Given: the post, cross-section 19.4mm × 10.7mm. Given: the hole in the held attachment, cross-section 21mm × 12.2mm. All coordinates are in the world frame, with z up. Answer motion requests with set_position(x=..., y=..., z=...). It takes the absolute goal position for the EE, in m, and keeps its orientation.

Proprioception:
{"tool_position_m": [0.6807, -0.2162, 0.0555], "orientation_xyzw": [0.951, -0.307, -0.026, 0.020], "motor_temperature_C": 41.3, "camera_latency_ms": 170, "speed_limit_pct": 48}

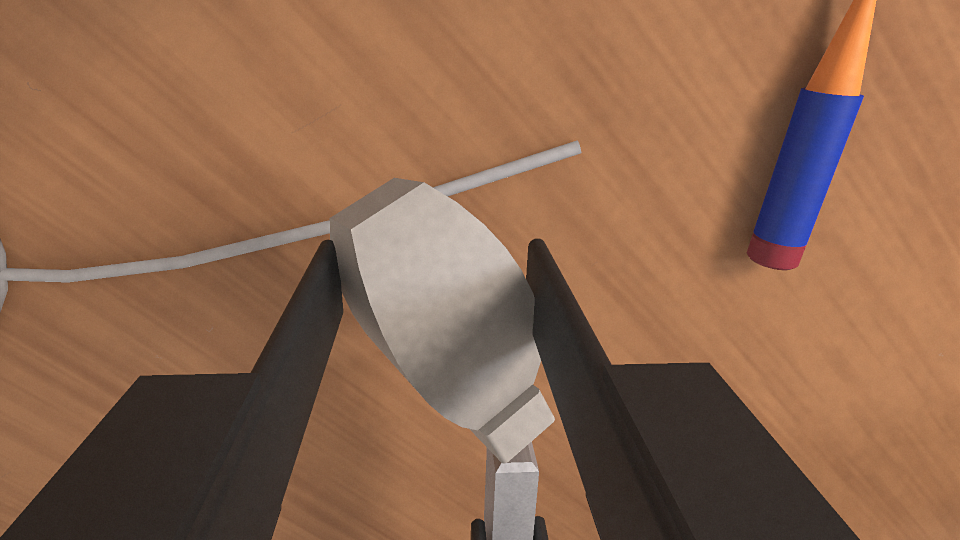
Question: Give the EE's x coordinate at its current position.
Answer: 0.6807
